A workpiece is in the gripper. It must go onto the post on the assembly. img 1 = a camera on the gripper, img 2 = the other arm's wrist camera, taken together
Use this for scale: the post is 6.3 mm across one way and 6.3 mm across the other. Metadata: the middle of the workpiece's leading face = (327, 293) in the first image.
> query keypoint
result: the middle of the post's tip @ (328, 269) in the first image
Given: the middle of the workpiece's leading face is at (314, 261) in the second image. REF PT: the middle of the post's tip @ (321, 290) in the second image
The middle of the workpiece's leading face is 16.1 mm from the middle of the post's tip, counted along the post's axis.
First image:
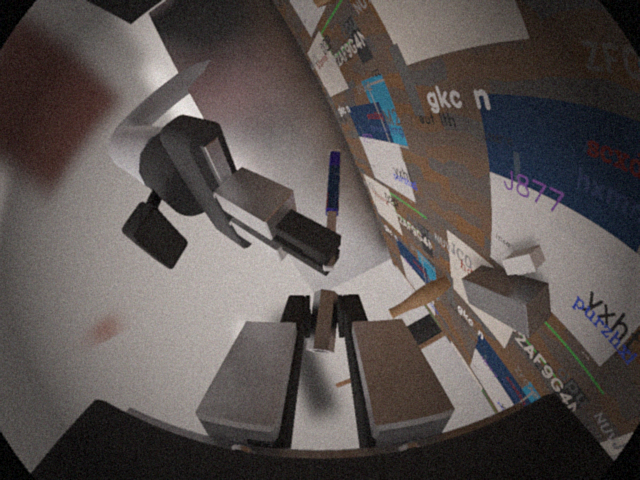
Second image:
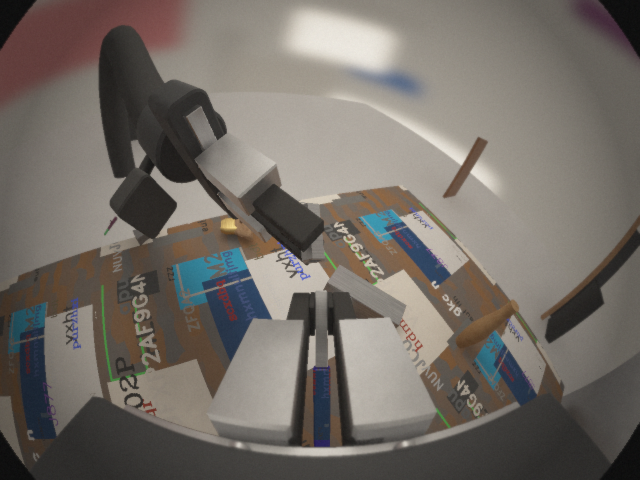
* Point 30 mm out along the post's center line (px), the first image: (324, 319)
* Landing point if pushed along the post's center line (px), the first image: (328, 267)
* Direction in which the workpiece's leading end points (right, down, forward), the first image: [0.12, -0.81, 0.57]
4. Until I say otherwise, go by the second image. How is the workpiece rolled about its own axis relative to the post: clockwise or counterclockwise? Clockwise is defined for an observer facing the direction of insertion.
Counterclockwise
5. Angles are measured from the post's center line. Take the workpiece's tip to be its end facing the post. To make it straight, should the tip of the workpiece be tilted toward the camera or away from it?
The tip should be tilted 2° toward the camera.
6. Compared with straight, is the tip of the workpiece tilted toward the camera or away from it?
The tip is tilted 2° away from the camera.
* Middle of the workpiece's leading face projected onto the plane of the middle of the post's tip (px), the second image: (314, 290)
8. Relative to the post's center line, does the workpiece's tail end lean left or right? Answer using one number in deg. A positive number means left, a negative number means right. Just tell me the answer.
5
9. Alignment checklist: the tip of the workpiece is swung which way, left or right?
right
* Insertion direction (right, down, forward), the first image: [0.08, -0.86, 0.50]
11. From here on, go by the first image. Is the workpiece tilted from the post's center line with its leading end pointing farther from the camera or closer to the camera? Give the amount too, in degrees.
5° farther
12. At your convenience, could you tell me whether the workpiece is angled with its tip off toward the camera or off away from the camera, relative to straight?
Away
